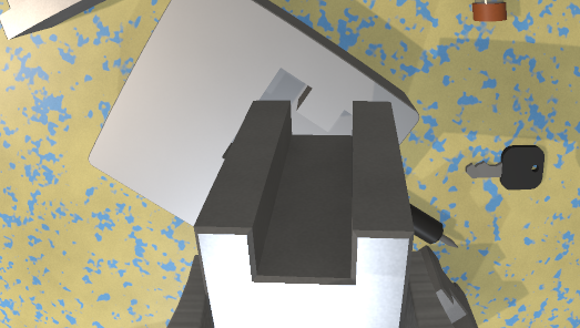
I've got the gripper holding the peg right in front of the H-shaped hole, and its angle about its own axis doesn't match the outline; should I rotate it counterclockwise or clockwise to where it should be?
Rotate it 35.1° clockwise.

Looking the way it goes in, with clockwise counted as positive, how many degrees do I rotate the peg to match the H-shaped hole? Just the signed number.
+35.1

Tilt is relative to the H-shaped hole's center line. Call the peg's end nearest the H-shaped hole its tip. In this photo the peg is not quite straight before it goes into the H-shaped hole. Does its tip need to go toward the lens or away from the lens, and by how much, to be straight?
Away from the lens, 6.6°

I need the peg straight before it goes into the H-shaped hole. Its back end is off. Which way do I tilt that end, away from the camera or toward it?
Toward the camera.

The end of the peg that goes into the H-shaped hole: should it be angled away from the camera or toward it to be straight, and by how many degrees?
Away from the camera, 6.6°

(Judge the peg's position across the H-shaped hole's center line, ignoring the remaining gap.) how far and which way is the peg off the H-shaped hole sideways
9.7 mm right

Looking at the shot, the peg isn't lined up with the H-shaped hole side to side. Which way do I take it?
Left

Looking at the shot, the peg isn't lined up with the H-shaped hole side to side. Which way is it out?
Right

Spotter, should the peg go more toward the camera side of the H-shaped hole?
No

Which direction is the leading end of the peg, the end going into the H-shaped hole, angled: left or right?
right

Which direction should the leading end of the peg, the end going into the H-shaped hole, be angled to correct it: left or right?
left
